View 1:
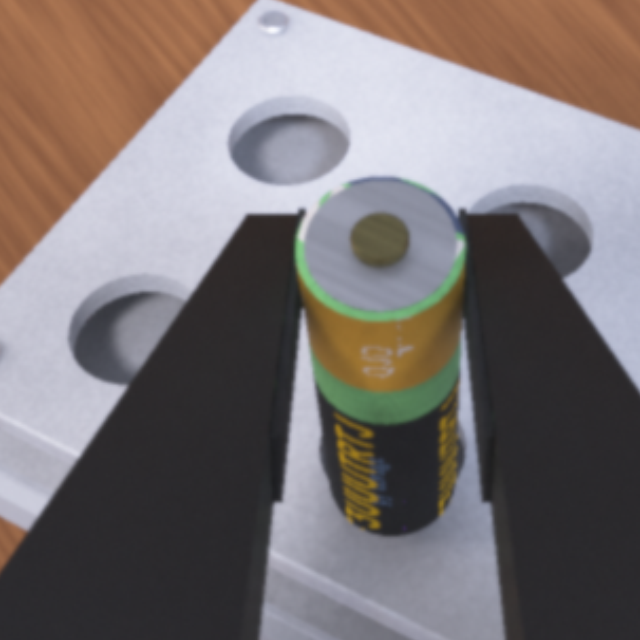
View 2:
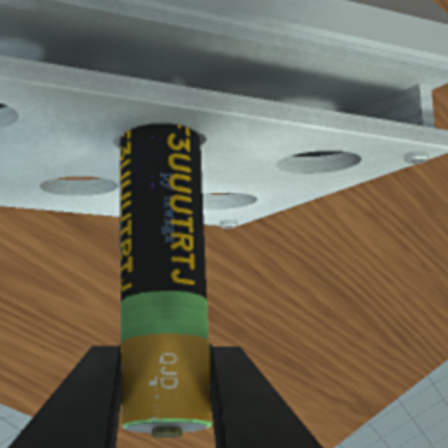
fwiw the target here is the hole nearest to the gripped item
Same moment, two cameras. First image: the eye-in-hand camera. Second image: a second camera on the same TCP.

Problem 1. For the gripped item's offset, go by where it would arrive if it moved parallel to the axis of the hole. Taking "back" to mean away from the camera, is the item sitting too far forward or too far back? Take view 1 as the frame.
too far forward
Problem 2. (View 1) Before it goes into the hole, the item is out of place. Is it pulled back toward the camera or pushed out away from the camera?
Pulled back
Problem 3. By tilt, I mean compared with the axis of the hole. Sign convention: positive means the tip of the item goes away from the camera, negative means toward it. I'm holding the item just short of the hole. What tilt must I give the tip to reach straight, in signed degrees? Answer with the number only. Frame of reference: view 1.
-8
